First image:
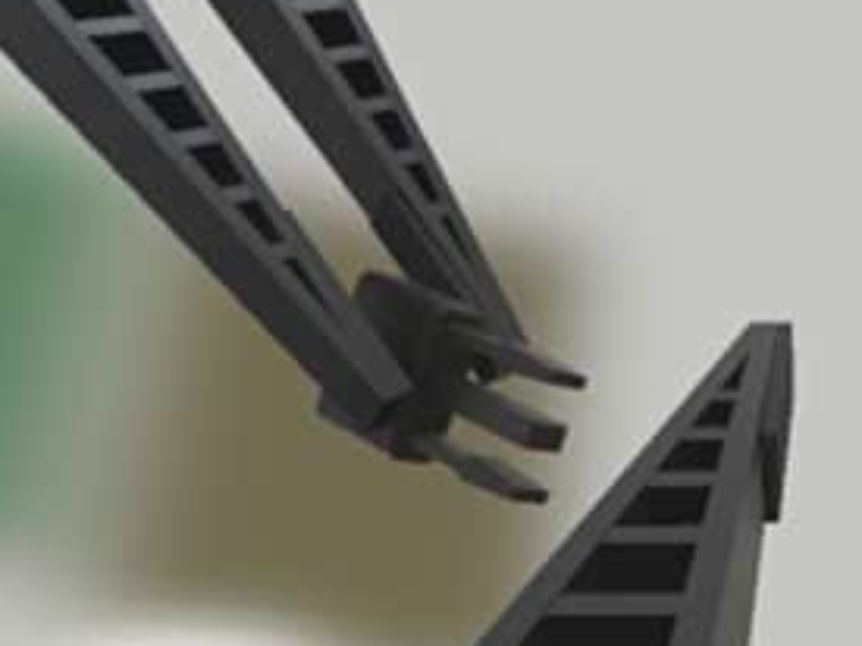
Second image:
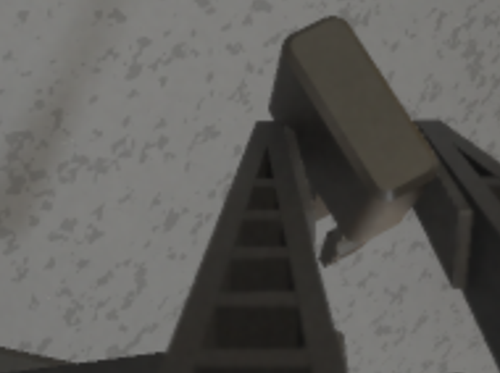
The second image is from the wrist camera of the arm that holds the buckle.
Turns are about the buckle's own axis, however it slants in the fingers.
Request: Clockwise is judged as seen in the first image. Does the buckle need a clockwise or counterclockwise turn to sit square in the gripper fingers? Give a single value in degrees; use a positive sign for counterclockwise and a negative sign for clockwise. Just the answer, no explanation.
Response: +28.2
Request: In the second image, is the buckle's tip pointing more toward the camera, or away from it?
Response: Away
